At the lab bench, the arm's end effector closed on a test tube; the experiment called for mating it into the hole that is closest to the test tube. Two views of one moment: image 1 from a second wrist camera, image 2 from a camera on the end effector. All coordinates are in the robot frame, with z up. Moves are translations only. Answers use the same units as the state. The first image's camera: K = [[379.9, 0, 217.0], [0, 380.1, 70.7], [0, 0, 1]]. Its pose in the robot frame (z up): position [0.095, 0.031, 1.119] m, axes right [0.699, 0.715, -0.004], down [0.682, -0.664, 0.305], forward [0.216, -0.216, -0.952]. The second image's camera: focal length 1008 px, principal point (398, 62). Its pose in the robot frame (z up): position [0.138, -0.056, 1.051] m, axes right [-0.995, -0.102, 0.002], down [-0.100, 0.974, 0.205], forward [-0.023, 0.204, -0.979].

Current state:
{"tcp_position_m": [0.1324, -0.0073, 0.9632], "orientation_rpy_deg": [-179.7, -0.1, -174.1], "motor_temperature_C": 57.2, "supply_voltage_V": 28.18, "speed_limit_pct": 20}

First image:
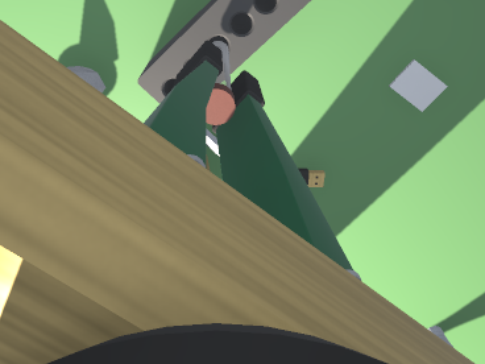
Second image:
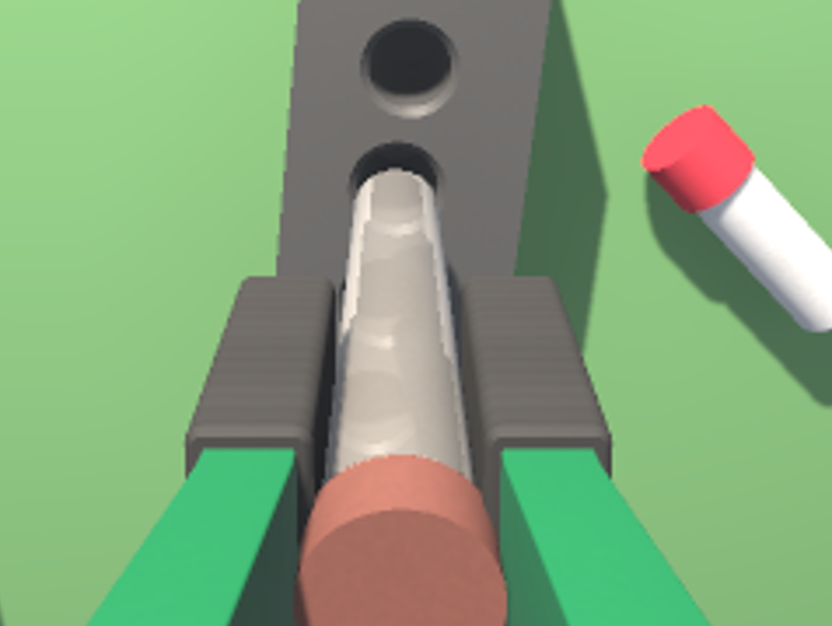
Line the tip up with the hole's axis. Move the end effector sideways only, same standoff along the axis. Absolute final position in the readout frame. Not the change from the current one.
[0.1322, -0.0072, 0.9632]

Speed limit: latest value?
20%

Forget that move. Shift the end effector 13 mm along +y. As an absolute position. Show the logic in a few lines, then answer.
Now at [0.1324, -0.0073, 0.9632]
Move by [0.0000, 0.0130, 0.0000]
x: 0.1324 + 0.0000 = 0.1324
y: -0.0073 + 0.0130 = 0.0057
z: 0.9632 + 0.0000 = 0.9632
Final answer: [0.1324, 0.0057, 0.9632]
